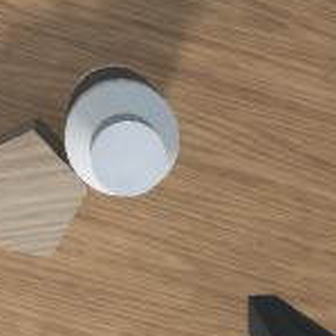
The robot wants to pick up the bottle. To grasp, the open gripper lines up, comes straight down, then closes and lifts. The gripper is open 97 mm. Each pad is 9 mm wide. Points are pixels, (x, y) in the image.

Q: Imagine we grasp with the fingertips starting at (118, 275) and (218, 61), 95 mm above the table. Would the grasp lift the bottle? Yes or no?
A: No
